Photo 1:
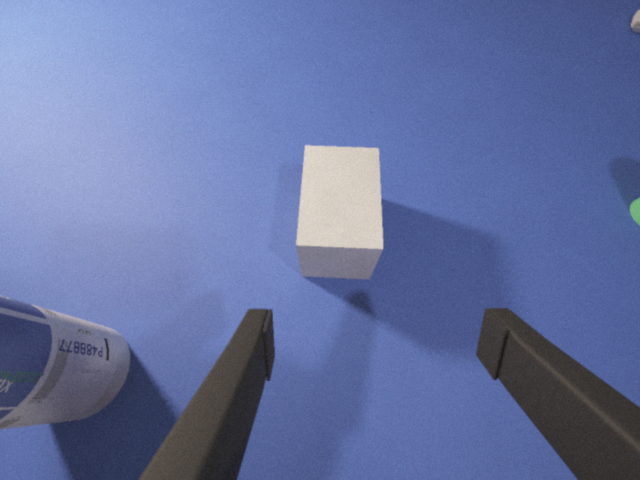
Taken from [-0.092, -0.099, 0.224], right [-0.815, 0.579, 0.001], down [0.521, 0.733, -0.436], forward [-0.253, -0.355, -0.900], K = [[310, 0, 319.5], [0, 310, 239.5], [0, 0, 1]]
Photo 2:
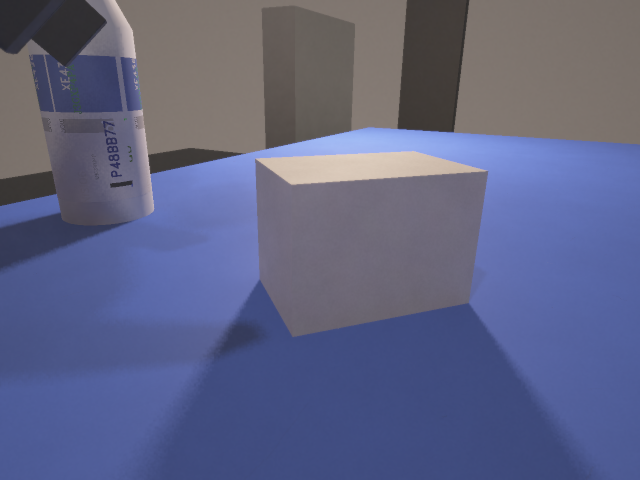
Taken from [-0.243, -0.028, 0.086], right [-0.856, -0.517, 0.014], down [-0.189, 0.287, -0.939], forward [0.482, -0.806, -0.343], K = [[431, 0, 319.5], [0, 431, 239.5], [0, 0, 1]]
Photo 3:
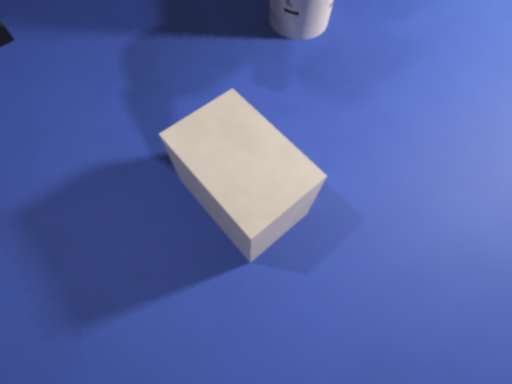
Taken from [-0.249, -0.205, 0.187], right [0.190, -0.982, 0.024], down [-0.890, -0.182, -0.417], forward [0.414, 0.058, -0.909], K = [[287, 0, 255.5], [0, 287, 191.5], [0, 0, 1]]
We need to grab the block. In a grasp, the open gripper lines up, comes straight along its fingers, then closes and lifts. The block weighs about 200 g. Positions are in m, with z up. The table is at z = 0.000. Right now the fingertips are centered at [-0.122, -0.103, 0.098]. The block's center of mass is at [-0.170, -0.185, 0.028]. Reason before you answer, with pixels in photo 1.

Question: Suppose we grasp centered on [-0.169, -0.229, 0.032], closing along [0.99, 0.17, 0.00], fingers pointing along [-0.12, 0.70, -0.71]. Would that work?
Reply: Open fingertips: [262, 203] and [339, 143]
Their height above the table: 0.032 m
Way in: clear.
The fingers overlap it by 0.012 m from their tips.
They meet a corner or a slope.
That's too steep for friction to hold.
Answer: No.
